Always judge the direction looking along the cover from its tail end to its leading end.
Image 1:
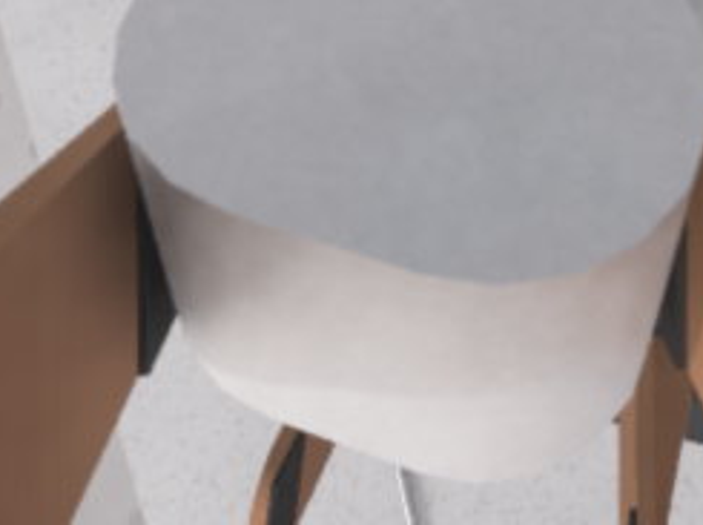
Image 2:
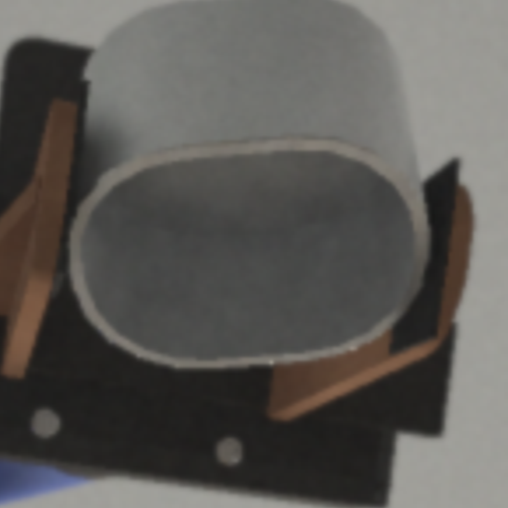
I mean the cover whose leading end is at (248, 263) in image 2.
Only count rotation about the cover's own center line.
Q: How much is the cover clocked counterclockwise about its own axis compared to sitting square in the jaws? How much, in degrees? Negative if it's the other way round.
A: -19
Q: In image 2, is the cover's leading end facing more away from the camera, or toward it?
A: Toward
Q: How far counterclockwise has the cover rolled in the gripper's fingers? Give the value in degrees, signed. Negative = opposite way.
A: -19
